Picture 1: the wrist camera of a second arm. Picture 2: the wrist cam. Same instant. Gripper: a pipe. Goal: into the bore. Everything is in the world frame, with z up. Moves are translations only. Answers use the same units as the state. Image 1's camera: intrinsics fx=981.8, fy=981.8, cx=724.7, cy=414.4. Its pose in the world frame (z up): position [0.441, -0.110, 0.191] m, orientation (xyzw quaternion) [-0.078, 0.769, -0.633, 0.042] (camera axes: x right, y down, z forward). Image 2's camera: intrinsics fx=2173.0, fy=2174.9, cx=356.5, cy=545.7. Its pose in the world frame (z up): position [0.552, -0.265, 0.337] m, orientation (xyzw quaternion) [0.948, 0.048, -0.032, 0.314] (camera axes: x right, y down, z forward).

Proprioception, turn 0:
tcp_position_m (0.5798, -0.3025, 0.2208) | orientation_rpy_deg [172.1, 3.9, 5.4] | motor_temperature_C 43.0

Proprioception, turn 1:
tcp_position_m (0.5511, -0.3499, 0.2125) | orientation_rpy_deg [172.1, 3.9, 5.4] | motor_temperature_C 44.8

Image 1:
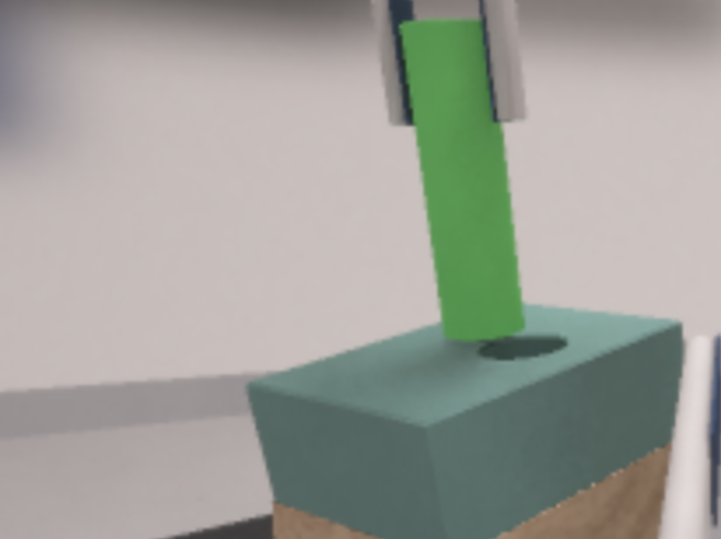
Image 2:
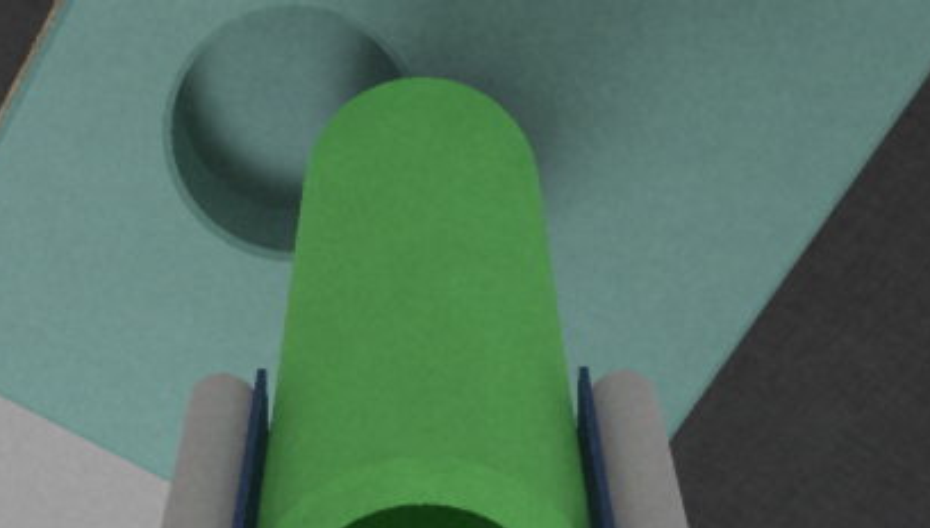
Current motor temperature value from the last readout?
44.8 C
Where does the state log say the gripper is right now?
(0.5511, -0.3499, 0.2125)
